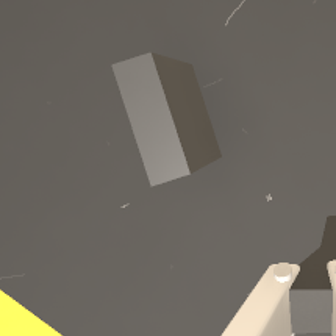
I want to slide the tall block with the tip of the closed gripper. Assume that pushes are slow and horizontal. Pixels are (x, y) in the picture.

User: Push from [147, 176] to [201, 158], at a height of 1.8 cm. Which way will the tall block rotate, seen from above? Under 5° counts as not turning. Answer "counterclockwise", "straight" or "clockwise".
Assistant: counterclockwise

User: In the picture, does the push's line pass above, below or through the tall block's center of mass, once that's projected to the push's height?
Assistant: Below it

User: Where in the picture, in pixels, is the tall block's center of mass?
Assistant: [174, 117]
